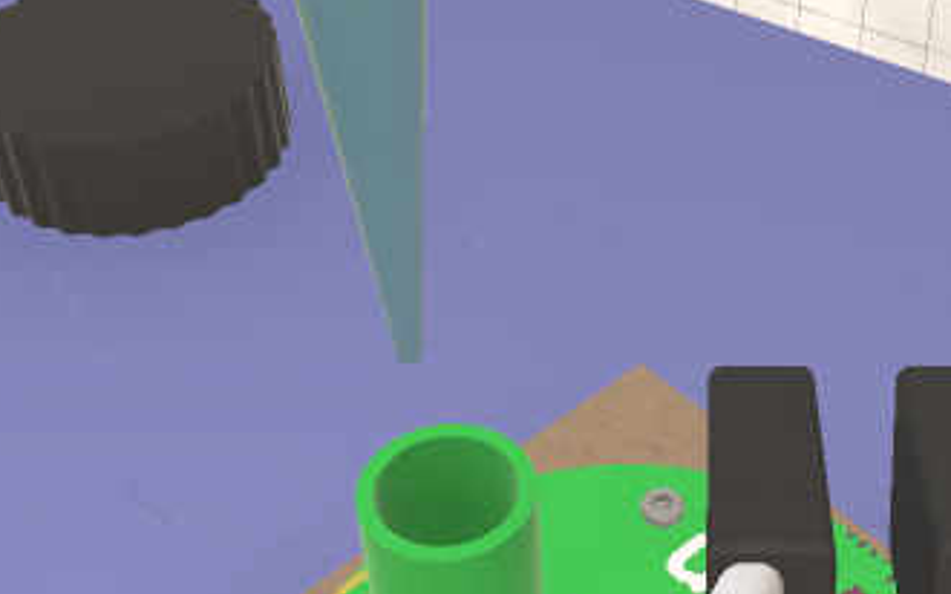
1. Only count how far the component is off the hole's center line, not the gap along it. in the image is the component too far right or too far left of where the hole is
too far left
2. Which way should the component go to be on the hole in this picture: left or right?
right
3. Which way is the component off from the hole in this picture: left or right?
left
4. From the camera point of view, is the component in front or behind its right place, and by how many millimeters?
Behind, 3.5 mm
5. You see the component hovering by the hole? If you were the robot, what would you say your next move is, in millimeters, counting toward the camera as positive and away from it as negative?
+3.5 mm
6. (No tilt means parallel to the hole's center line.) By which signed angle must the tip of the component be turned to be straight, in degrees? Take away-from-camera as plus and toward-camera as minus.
+6°
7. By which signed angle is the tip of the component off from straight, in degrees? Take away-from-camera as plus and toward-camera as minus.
-6°
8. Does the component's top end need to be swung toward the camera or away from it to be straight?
The top end needs to be swung toward the camera.
